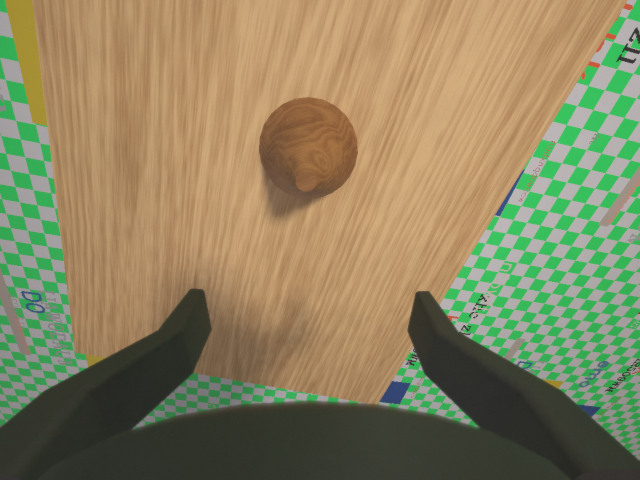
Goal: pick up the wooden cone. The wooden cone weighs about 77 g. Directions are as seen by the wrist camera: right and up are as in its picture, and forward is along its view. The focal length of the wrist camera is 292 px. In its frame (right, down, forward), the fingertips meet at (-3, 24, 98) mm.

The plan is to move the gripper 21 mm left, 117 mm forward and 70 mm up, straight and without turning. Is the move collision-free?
No
